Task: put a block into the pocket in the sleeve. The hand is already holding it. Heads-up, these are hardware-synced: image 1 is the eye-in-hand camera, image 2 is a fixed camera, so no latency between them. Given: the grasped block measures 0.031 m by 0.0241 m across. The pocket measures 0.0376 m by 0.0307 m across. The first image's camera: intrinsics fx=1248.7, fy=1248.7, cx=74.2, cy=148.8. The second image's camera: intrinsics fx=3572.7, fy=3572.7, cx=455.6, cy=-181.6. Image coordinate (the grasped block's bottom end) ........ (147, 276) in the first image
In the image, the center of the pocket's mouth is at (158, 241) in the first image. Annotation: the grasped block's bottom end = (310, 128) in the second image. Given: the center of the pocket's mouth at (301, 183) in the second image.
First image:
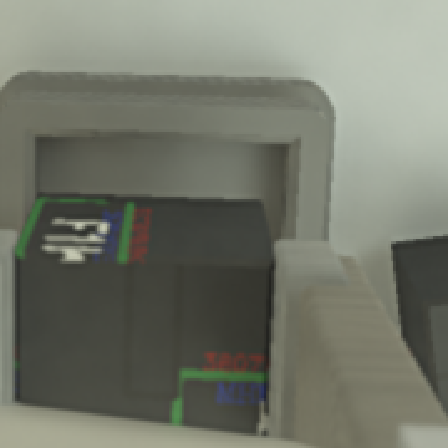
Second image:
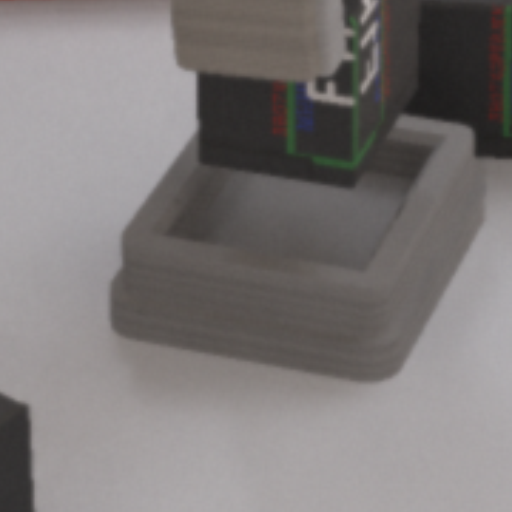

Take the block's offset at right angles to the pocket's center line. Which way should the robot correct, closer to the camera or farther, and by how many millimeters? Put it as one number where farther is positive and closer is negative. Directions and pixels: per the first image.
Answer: -1.9 mm

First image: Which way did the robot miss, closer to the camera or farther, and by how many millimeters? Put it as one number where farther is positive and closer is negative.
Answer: +1.9 mm
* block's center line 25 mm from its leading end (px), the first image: (141, 342)
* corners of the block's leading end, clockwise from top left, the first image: (44, 196), (255, 203), (248, 356), (43, 346)
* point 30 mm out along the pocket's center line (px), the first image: (153, 312)
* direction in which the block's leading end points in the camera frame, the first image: [0.08, -0.22, 0.97]
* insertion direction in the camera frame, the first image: [0.09, -0.23, 0.97]
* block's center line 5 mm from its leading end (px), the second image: (310, 99)
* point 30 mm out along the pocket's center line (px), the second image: (300, 9)
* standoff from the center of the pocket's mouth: 10.7 mm
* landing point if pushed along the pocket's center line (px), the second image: (310, 189)
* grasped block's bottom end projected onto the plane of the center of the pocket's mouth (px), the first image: (149, 253)
